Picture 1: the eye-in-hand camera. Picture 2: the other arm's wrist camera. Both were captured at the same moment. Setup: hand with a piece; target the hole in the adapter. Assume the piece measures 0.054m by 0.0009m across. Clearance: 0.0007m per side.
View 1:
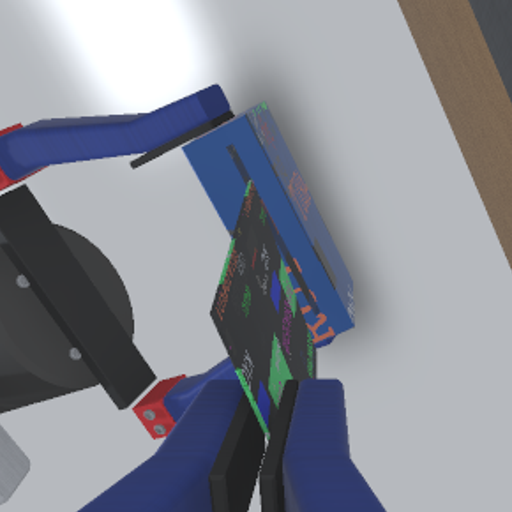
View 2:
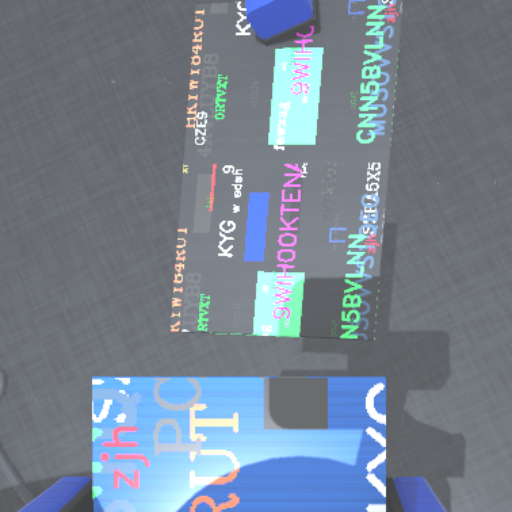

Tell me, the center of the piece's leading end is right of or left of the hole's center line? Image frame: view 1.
Right

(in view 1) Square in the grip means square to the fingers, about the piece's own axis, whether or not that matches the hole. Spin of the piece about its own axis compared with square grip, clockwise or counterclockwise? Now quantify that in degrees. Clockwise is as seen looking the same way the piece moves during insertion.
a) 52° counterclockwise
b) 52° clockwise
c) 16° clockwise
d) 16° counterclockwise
d

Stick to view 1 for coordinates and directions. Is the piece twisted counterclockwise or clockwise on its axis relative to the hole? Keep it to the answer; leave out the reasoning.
Clockwise

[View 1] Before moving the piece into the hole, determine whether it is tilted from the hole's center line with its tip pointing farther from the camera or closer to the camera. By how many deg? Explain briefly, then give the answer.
Tip at [285, 271]
50 mm back along its center line: [278, 352]
If it were straight, that would be at [268, 337]
The difference has a component of 11.6 px farther from the camera
At about 4.1 px/mm, that's 11.6 / 4.1 = 2.8 mm
Its tail end leans asin(2.8 / 50) = 3° that way, so its tip points closer to the camera
Answer: 3° closer

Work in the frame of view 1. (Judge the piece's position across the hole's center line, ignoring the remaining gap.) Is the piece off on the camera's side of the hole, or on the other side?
the other side
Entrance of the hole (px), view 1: [276, 234]
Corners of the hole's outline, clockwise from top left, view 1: [226, 147], [233, 144], [320, 312], [314, 314]
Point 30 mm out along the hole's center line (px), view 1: [266, 263]
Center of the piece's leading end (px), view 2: [269, 335]
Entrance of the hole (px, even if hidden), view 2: [238, 385]
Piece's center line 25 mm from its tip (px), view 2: [277, 238]
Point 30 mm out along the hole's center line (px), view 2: [238, 269]
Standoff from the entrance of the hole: 12.8 mm
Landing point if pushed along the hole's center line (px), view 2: [269, 385]
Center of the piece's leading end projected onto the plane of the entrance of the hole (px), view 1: [288, 259]
